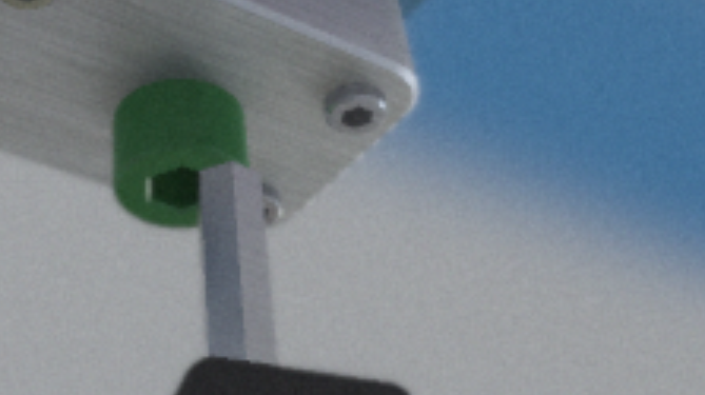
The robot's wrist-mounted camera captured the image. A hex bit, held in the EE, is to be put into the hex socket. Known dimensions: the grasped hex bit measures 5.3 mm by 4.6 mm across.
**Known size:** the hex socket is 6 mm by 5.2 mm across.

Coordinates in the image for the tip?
(228, 180)
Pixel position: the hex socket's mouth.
(182, 191)
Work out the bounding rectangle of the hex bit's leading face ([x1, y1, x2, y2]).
[196, 158, 259, 200]
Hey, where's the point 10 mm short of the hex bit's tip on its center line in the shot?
(235, 291)
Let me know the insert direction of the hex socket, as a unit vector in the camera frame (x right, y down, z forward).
[-0.01, -0.68, 0.73]
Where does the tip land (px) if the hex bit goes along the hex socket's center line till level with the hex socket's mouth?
(224, 134)
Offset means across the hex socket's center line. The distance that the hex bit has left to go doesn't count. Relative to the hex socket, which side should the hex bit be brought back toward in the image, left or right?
Left
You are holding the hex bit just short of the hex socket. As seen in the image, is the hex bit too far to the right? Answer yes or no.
Yes
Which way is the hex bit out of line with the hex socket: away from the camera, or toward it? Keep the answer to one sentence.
It is out of line toward the camera.
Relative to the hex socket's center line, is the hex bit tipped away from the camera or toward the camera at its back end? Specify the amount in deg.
Toward, 2 degrees
